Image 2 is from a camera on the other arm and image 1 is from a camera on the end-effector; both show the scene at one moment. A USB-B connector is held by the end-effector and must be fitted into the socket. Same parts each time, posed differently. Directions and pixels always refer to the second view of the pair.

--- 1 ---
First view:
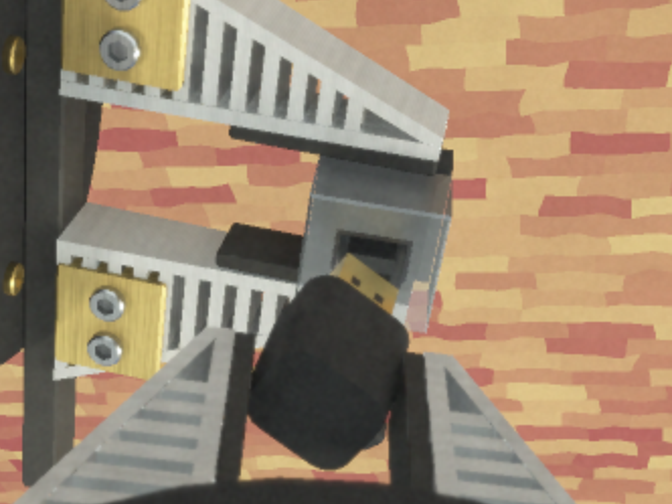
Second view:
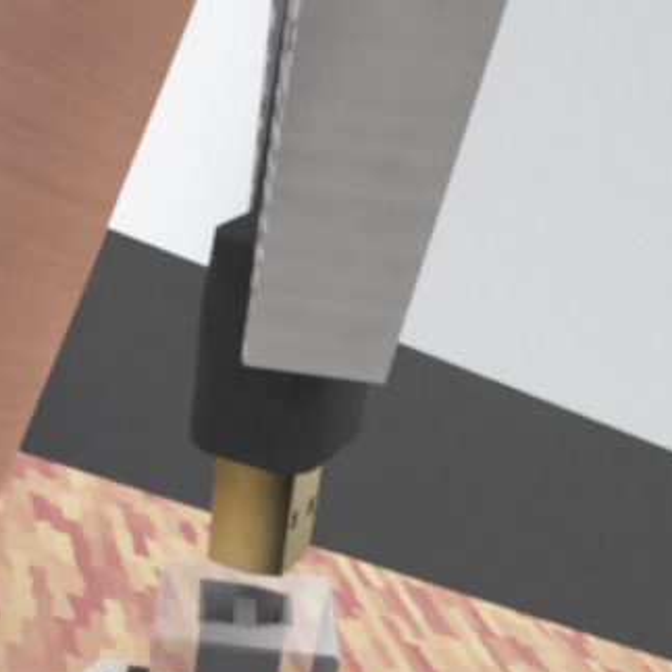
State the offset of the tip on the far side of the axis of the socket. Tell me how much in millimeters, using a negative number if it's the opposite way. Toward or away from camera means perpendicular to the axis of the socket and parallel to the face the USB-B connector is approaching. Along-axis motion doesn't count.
-1
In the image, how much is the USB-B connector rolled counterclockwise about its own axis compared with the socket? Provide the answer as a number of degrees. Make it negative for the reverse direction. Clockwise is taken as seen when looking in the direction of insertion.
-28
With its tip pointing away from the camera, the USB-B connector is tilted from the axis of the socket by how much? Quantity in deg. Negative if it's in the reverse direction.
5
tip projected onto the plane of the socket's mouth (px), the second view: (251, 610)
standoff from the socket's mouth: 6 mm

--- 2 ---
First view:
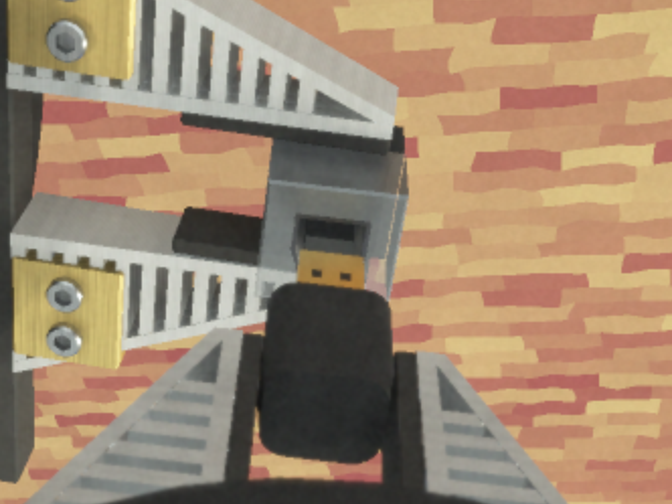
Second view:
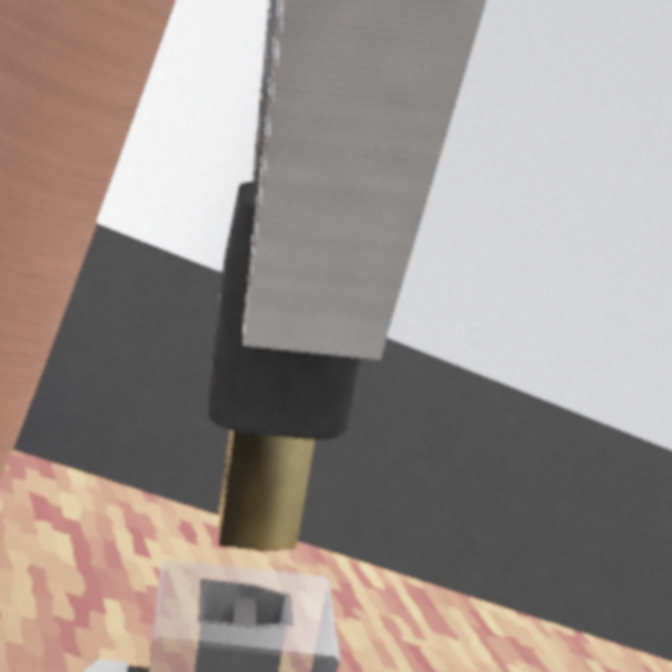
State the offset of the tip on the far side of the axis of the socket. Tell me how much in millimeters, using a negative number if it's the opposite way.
0
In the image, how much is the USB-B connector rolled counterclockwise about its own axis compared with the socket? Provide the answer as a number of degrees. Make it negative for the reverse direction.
0
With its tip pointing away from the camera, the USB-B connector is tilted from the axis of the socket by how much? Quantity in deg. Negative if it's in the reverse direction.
0
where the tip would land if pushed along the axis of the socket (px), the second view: (245, 604)
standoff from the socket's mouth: 7 mm

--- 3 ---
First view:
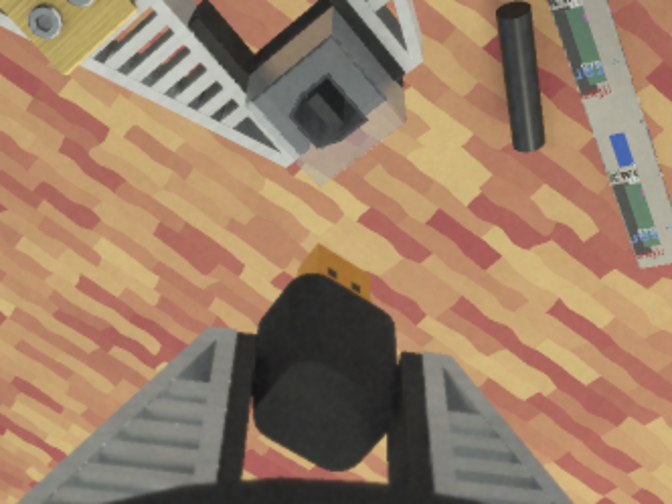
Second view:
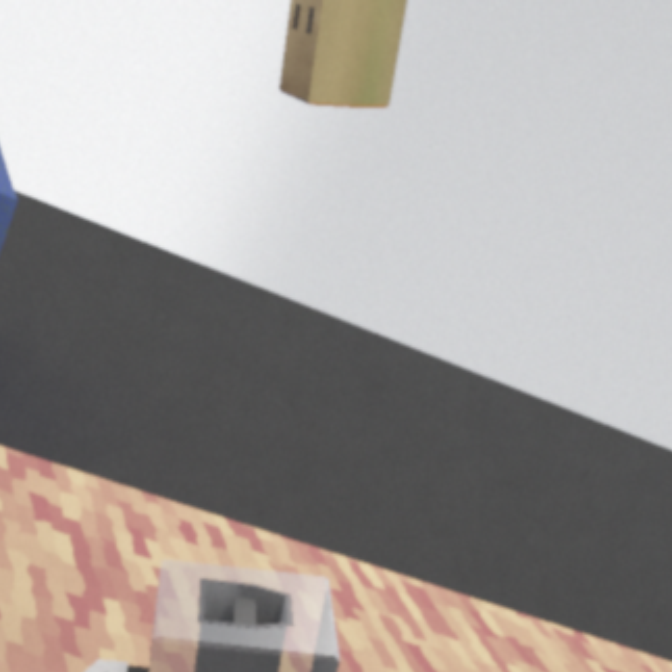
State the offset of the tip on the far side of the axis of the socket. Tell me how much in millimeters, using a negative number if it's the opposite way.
3
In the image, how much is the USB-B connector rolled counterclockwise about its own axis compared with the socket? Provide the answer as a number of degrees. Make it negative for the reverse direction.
16
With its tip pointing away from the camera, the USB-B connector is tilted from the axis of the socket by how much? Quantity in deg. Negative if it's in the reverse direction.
0
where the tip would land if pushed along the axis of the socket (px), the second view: (257, 592)
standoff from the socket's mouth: 45 mm

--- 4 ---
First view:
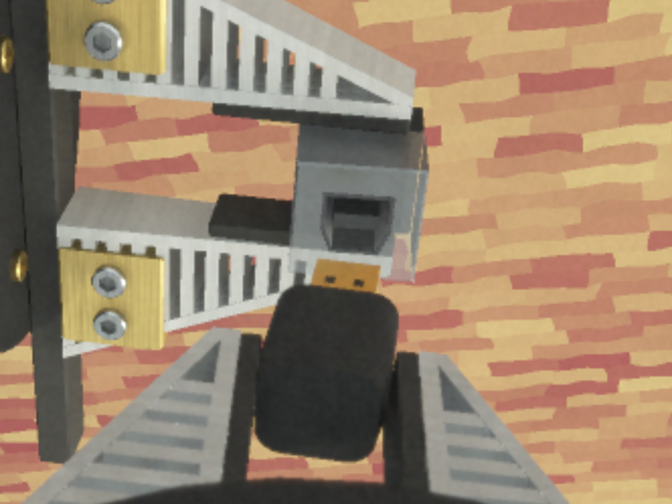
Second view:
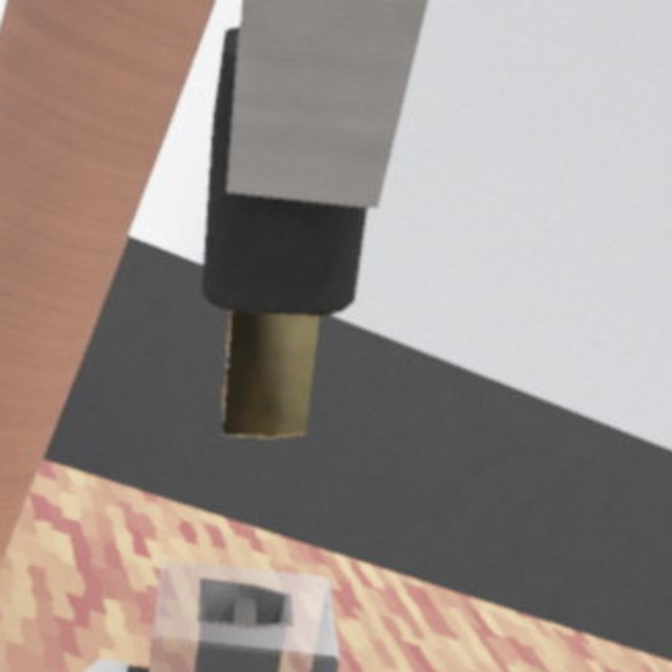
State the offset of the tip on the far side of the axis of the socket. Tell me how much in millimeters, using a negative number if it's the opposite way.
-1
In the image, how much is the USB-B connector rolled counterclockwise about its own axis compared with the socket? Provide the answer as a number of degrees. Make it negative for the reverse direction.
0
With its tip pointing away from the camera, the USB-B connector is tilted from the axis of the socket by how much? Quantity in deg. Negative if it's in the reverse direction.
6
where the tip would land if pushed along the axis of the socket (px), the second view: (235, 609)
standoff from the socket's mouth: 19 mm

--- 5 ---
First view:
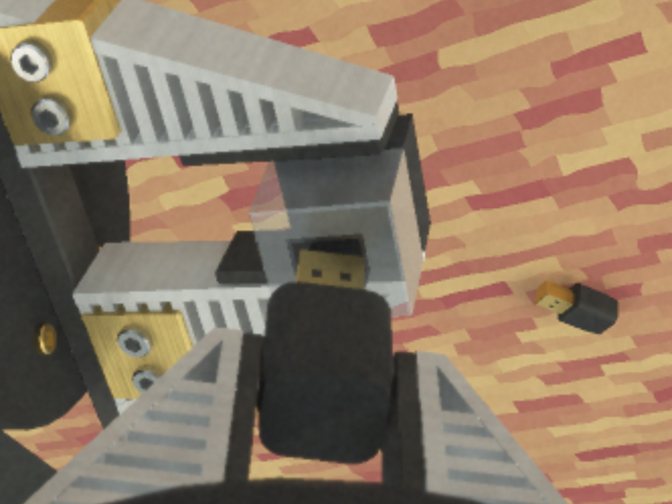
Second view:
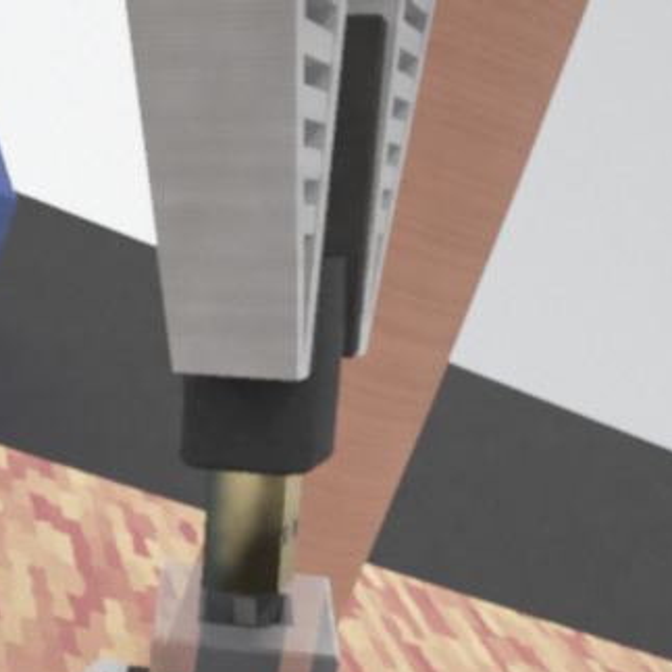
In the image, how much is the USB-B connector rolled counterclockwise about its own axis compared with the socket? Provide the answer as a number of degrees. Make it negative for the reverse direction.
-18
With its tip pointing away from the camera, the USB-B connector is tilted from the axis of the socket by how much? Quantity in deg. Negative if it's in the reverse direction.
-10
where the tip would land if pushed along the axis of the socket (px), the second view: (246, 604)
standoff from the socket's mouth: 2 mm
